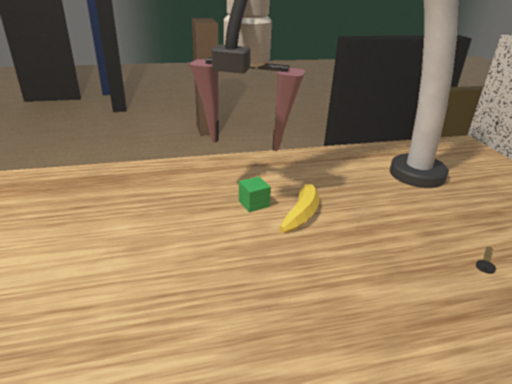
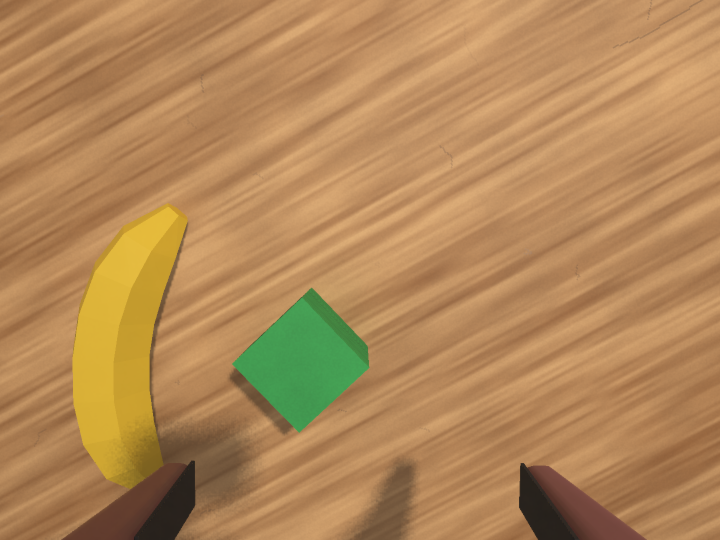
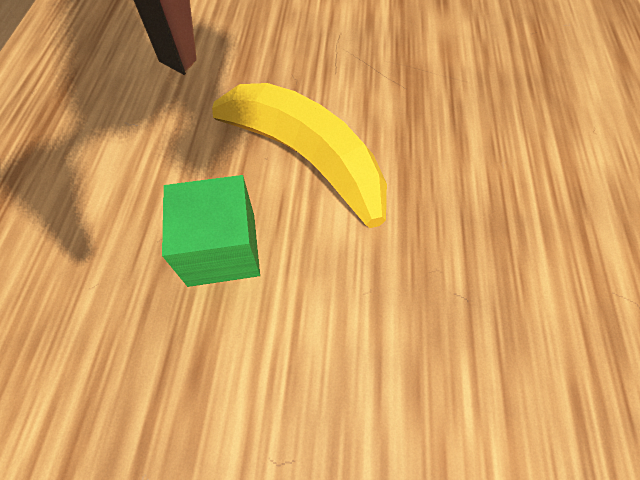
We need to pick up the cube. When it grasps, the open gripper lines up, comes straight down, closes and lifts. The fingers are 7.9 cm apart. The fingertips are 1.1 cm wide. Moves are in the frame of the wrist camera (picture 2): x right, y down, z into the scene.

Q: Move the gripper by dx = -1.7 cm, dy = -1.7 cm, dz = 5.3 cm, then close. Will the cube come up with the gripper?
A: Yes.

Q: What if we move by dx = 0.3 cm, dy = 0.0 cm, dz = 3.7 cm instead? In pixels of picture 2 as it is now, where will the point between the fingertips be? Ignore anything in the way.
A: [366, 432]

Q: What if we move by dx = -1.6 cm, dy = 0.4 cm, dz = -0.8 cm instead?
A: [287, 518]

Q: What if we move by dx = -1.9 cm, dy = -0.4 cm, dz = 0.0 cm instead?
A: [280, 465]

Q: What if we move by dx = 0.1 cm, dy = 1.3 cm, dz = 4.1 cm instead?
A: [361, 468]

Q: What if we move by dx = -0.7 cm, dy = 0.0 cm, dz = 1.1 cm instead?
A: [332, 465]

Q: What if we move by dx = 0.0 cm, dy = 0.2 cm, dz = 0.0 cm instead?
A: [357, 490]

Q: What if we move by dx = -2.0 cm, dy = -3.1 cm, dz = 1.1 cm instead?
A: [283, 349]

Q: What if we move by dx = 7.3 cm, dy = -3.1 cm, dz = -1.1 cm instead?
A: [687, 367]
